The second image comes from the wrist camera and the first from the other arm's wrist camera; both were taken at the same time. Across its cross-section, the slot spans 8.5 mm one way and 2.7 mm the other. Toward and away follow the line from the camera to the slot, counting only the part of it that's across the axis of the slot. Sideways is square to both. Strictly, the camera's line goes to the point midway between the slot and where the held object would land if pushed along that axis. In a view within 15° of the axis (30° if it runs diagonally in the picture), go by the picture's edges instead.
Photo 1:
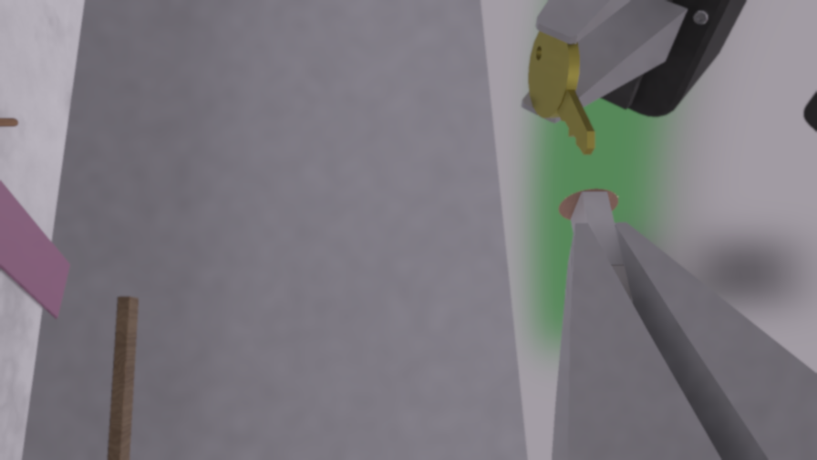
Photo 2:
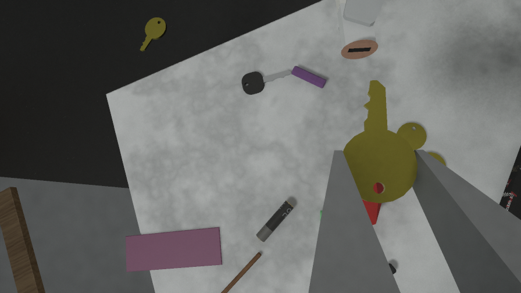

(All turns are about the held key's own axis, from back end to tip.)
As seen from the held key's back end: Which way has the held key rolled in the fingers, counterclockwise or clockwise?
Counterclockwise
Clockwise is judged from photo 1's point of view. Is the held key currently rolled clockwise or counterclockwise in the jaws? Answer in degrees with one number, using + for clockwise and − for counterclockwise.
+9
